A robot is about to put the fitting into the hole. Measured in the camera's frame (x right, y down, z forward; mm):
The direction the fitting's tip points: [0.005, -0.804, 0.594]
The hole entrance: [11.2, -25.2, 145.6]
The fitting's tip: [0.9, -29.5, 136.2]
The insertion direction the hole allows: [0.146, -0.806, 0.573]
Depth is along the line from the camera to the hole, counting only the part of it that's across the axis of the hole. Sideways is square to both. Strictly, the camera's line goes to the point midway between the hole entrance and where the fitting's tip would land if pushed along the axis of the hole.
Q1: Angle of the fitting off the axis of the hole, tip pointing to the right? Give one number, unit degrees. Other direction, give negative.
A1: -8
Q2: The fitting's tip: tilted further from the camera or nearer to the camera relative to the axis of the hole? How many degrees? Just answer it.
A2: Further, 2°
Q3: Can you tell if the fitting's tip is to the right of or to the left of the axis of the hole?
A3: Left
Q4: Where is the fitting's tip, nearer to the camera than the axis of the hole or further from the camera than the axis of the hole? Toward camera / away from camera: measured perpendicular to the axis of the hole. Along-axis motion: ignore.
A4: Nearer
